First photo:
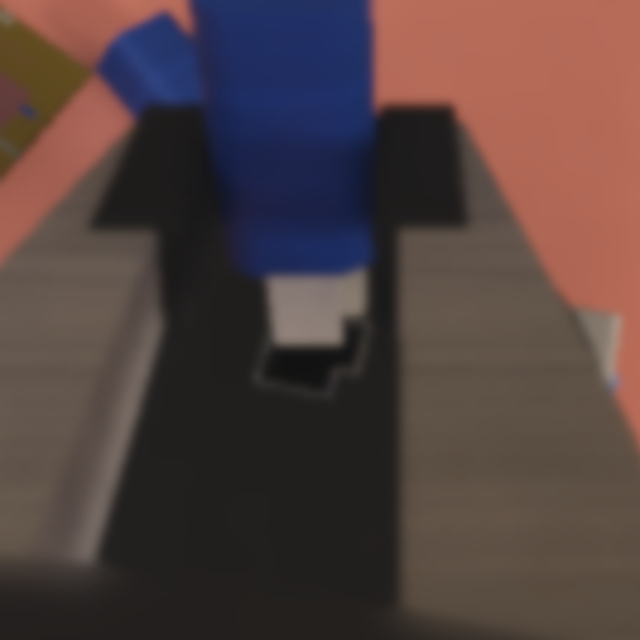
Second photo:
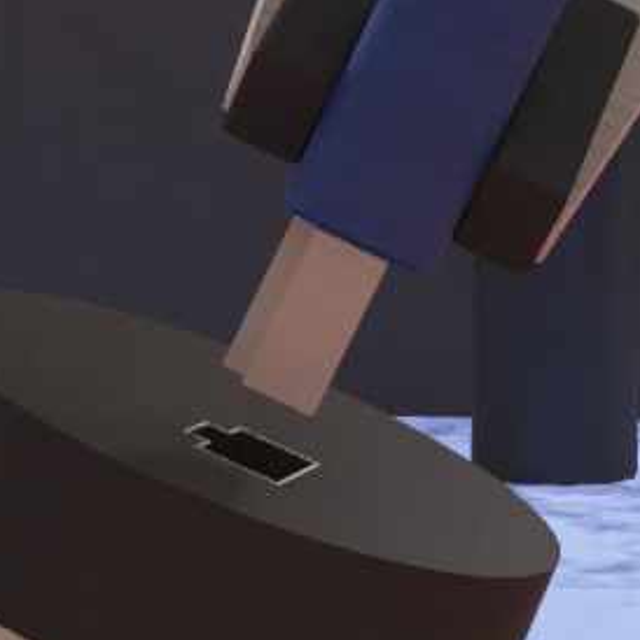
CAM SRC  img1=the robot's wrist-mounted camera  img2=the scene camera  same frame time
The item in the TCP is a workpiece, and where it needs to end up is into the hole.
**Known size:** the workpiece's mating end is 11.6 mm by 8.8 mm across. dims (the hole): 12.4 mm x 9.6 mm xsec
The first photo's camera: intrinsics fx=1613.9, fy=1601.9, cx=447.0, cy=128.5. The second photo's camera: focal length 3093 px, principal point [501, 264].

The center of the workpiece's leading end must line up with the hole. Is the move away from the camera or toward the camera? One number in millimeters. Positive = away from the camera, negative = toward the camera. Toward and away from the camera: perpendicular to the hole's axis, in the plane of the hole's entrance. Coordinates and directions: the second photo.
1.1

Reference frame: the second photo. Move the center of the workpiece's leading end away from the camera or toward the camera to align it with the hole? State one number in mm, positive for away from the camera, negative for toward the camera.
1.1

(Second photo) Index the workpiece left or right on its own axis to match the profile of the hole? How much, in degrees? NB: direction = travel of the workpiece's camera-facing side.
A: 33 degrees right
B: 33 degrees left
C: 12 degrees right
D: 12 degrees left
D

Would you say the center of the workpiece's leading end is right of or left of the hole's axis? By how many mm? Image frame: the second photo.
0.3 mm left

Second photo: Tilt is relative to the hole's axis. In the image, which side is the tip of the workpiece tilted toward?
Left

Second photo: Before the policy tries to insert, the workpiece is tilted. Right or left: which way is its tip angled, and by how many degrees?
Left, 4 degrees
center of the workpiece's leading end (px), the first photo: [311, 296]
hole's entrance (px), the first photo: [306, 336]
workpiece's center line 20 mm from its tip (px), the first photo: [301, 187]
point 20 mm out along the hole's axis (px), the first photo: [310, 232]
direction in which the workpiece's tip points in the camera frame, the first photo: [-0.02, 0.59, 0.81]
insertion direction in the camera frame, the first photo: [-0.09, 0.61, 0.79]
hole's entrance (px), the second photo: [258, 455]
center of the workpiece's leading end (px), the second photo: [281, 390]
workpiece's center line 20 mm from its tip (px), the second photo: [383, 182]
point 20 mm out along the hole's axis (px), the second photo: [345, 244]
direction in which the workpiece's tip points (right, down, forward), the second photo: [-0.44, 0.89, 0.12]
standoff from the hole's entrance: 6.4 mm
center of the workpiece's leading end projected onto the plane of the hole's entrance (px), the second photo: [254, 457]
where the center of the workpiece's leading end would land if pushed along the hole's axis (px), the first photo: [309, 327]

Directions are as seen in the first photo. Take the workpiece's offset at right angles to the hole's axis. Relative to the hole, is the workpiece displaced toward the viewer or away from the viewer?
Away from the viewer
